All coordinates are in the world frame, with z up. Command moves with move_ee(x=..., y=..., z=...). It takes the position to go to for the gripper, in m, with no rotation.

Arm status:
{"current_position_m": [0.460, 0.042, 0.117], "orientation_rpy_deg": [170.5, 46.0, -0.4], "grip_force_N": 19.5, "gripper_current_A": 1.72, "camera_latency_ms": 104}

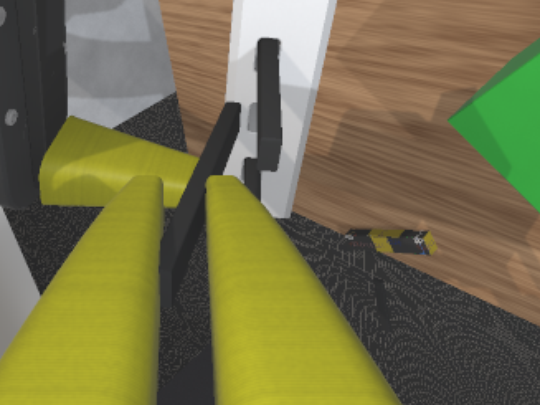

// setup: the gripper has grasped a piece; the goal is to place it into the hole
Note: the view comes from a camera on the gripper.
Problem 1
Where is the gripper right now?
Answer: [0.460, 0.042, 0.117]
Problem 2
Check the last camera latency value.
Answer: 104 ms
